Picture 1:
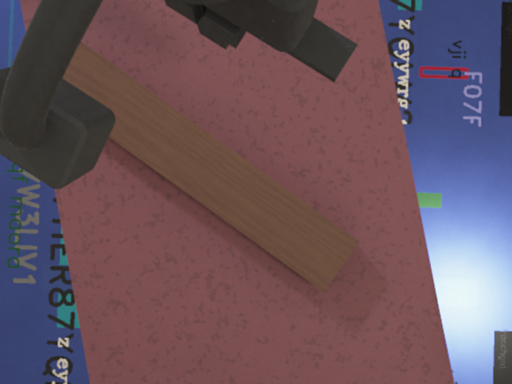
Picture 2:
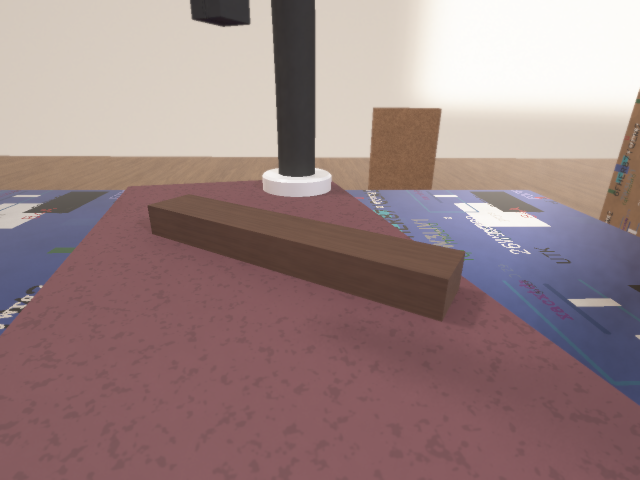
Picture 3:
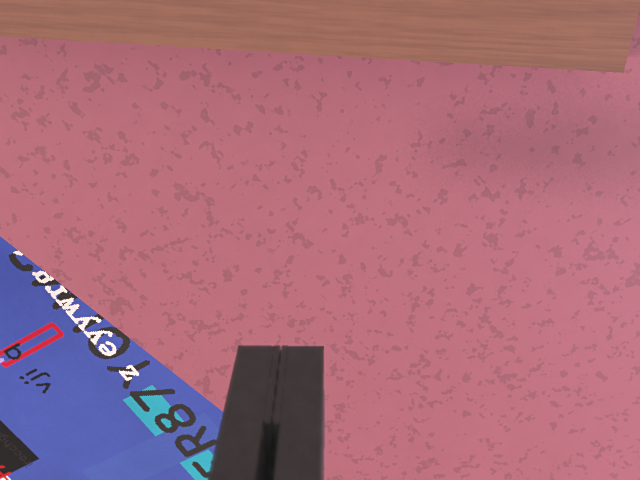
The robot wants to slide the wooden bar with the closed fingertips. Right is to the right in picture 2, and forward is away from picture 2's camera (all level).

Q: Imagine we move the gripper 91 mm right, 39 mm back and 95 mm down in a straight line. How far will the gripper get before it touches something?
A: All the way
